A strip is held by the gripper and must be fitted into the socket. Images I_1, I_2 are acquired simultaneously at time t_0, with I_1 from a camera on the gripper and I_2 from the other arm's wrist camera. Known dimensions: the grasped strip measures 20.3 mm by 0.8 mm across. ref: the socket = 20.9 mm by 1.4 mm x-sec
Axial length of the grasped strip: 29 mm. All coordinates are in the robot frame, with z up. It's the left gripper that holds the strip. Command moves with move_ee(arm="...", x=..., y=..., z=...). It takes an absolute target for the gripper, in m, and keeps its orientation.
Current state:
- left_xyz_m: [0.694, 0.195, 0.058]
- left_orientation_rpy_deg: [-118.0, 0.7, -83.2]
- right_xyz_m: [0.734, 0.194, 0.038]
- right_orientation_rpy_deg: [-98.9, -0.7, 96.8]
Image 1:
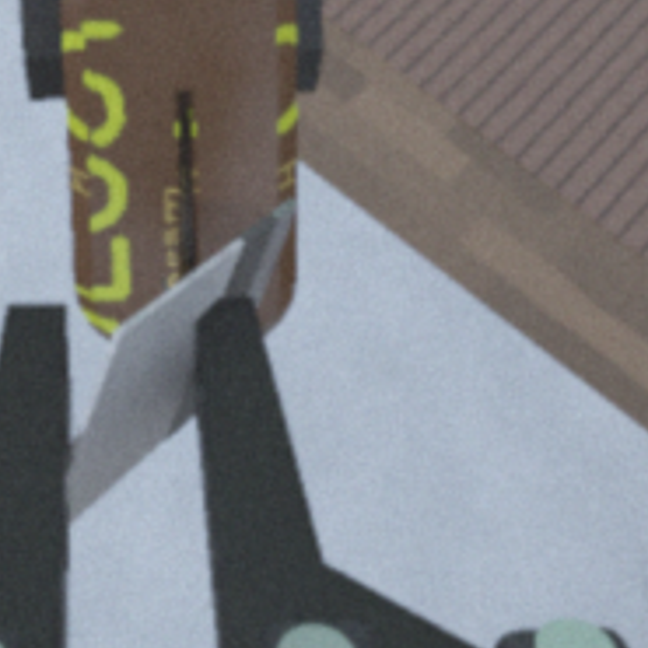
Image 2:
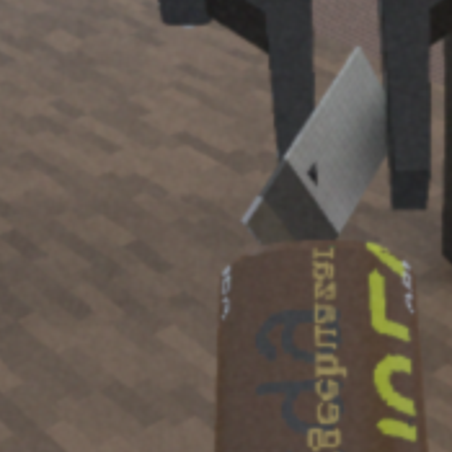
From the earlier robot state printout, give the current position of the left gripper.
[0.694, 0.195, 0.058]
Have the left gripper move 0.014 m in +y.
move_ee(arm="left", x=0.694, y=0.209, z=0.058)
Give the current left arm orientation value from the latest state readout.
[-118.0, 0.7, -83.2]
